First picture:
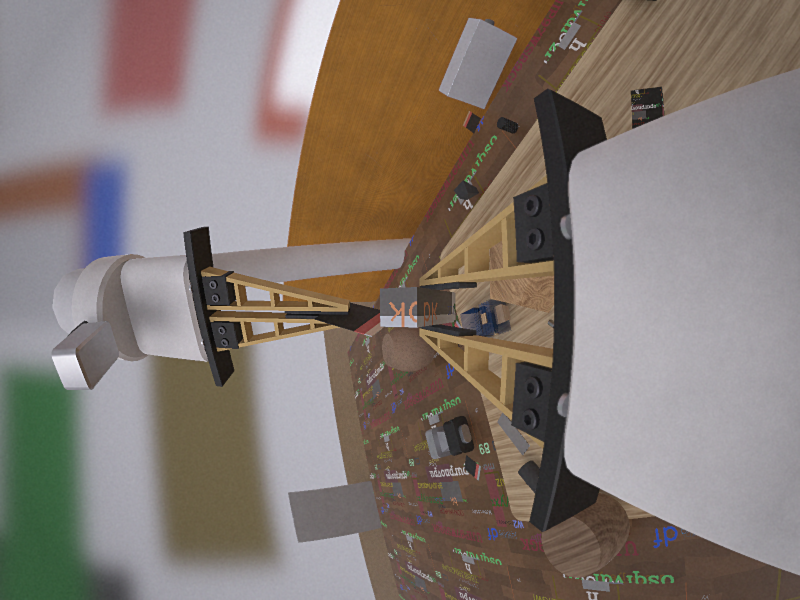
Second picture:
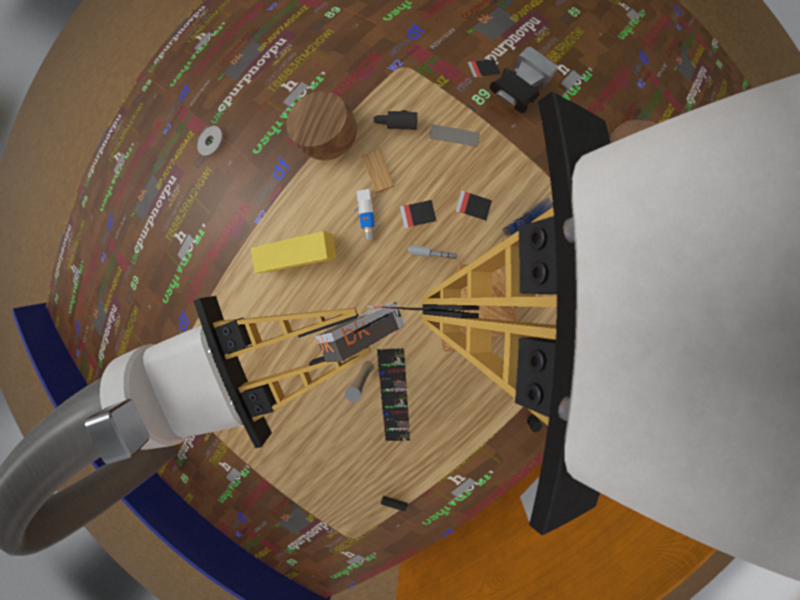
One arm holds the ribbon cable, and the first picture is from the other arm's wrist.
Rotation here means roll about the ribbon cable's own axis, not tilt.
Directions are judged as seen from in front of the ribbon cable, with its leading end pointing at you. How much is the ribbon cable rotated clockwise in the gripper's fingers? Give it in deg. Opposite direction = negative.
-4

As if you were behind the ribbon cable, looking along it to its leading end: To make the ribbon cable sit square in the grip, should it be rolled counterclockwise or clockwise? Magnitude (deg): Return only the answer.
counterclockwise, 4 deg

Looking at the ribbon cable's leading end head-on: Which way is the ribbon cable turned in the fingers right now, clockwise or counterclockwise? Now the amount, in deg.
counterclockwise, 4 deg

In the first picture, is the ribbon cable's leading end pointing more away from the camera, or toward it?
toward
